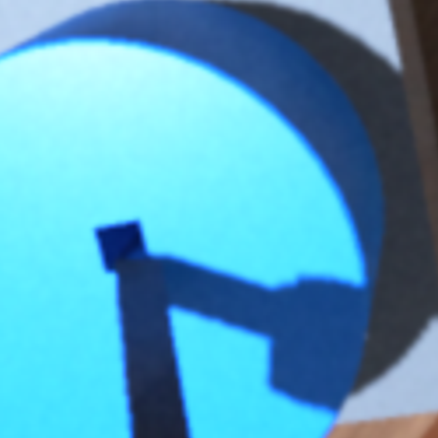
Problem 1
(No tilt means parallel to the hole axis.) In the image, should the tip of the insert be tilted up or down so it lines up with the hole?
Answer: down
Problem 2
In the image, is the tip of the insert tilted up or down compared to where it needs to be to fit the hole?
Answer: up
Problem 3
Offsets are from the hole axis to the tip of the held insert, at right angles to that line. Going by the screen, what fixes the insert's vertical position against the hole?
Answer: Bring it higher
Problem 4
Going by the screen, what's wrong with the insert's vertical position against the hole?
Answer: It's low
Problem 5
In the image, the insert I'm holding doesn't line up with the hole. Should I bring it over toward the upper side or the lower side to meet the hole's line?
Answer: upper
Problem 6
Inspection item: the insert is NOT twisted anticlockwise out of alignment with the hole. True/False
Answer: True
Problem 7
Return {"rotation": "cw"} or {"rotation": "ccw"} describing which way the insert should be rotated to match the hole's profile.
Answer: {"rotation": "ccw"}
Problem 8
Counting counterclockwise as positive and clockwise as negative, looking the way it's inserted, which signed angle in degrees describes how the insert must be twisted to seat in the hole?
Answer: 14°
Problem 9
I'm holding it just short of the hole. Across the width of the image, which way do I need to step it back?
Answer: To the left.
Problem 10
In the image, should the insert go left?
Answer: Yes
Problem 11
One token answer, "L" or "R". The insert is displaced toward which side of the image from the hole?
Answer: R
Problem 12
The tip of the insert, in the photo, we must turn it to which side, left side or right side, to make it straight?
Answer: right
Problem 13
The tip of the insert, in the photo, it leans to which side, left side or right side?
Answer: left
